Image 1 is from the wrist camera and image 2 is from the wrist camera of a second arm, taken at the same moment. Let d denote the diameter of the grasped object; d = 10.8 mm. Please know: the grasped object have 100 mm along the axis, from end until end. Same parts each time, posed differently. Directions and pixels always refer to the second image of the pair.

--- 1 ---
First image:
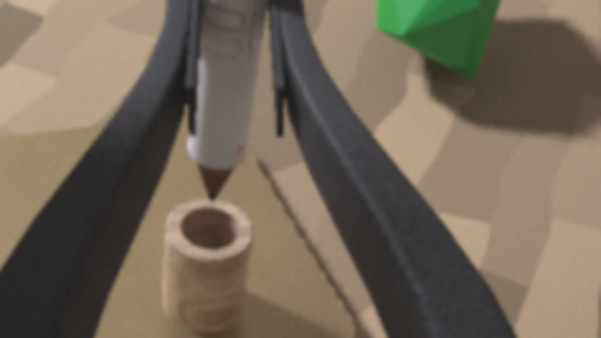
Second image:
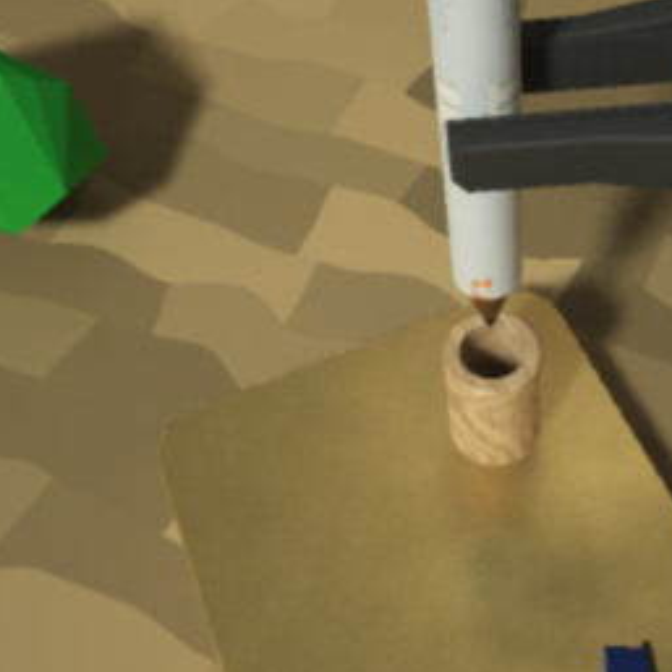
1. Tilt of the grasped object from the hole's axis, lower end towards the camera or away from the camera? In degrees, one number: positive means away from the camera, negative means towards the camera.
0
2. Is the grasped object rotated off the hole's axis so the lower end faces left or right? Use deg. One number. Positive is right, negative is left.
0
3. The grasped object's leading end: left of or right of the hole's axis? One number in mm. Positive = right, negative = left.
0

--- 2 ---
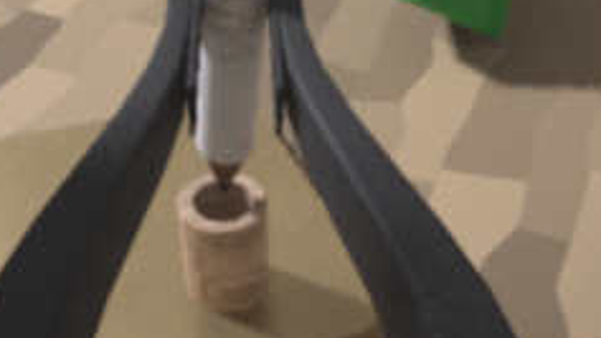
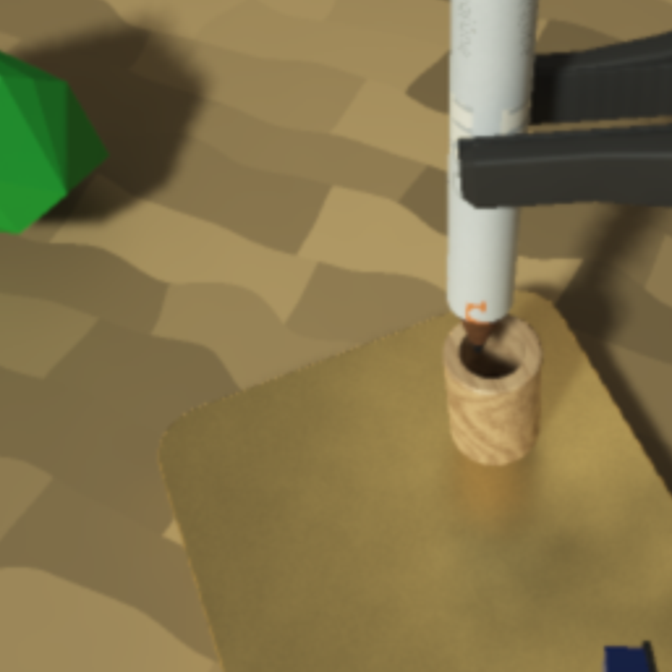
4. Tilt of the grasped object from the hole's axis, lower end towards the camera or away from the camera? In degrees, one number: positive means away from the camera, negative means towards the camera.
-4
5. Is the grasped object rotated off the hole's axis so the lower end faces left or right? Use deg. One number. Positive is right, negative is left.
-4
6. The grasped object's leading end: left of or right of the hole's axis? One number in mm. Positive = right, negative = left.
-2

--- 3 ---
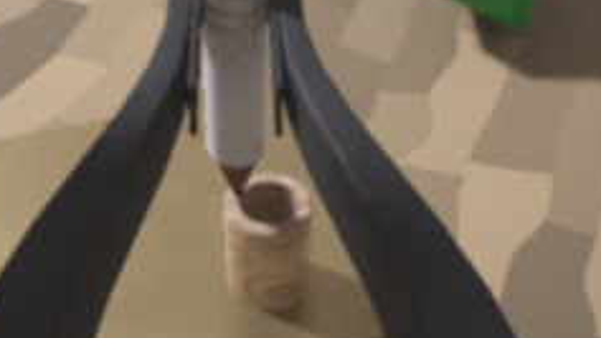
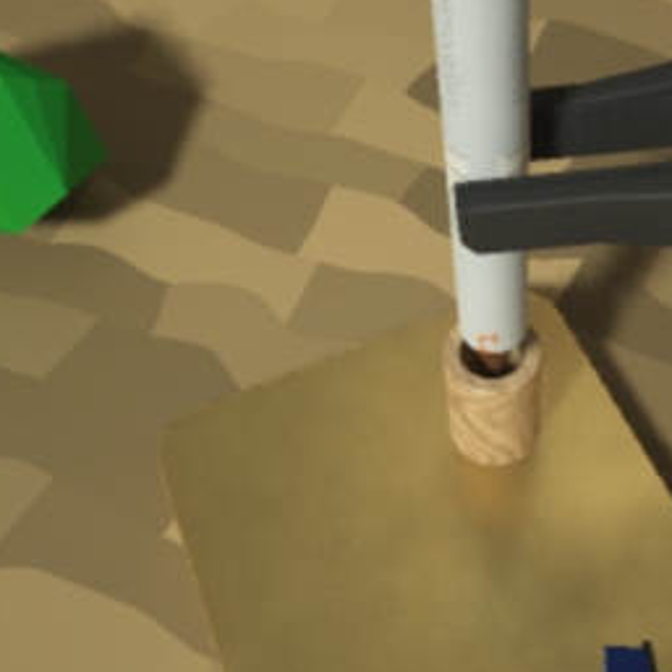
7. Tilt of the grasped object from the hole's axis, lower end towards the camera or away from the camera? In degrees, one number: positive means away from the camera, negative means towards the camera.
0
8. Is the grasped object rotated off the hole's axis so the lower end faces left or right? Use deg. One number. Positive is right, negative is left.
0
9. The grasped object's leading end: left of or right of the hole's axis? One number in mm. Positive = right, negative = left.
0

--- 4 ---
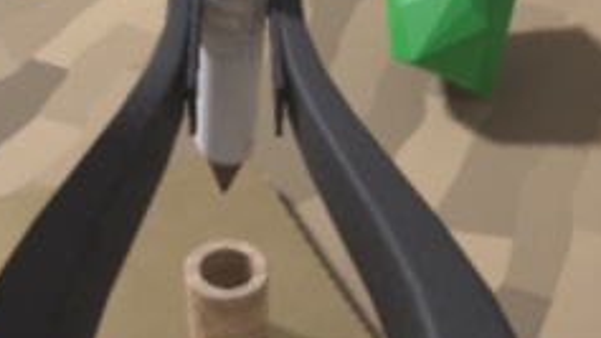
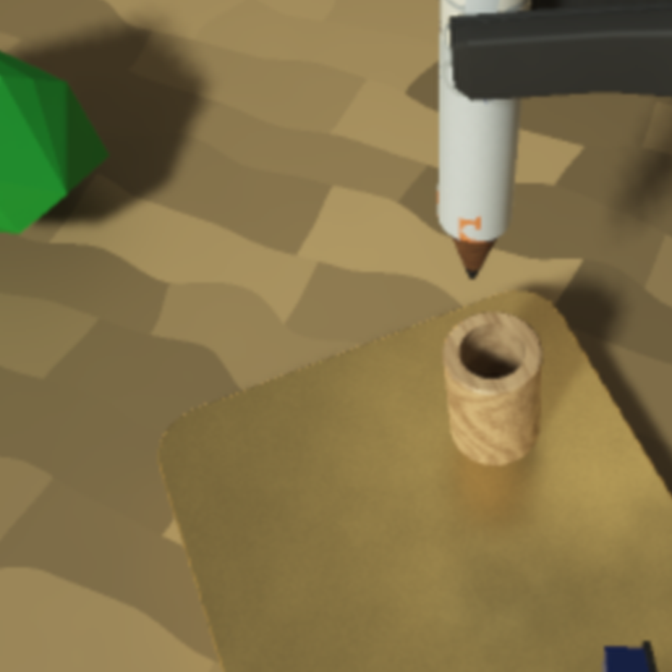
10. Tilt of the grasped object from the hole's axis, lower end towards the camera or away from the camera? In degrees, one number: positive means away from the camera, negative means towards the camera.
-3
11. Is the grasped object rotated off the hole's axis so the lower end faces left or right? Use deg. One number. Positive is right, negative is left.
-4
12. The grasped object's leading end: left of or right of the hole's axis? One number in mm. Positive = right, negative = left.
-3

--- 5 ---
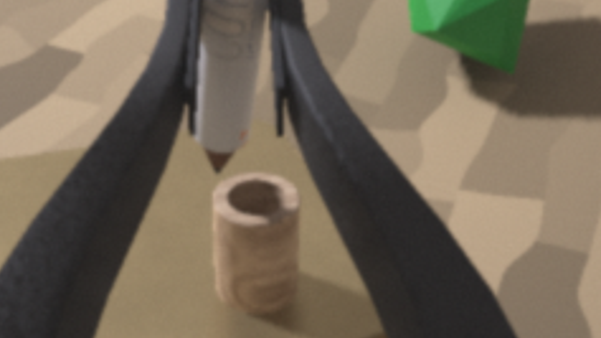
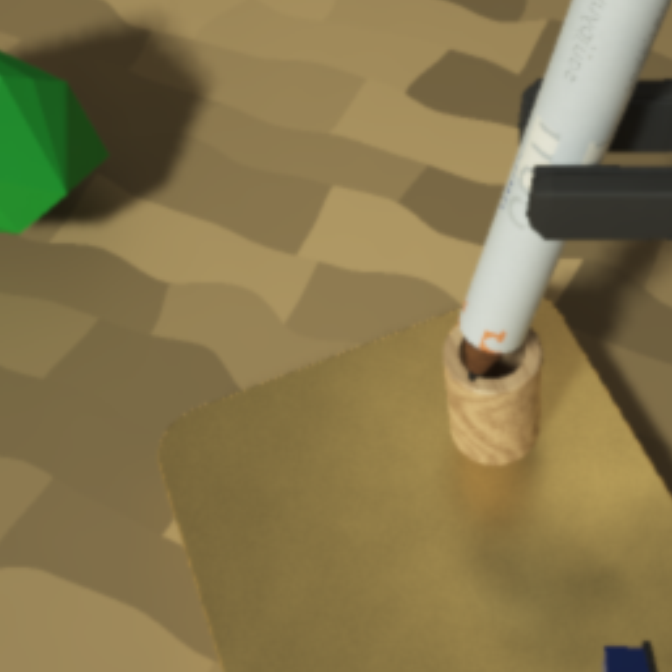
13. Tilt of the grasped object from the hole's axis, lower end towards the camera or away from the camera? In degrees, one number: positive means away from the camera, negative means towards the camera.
-5
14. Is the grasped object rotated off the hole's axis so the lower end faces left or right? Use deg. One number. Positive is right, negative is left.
-16
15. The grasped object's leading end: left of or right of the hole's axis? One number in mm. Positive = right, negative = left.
-4
